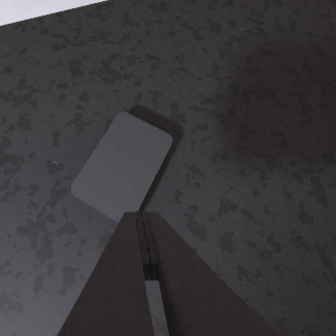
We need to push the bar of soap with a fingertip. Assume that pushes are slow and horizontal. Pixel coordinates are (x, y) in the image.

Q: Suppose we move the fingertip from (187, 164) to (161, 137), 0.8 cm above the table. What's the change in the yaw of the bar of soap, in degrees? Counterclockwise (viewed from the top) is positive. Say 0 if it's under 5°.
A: 18
